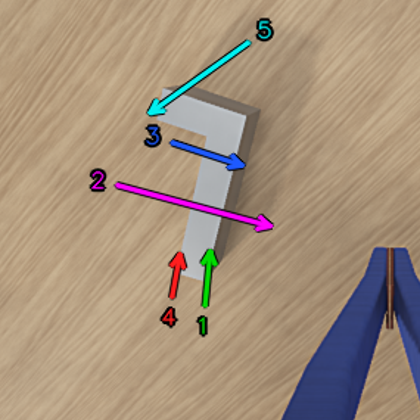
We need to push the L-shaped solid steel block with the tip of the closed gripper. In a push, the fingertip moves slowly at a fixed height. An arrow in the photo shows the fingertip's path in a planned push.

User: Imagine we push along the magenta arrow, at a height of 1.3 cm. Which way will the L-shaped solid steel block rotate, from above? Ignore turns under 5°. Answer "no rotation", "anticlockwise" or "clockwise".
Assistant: anticlockwise
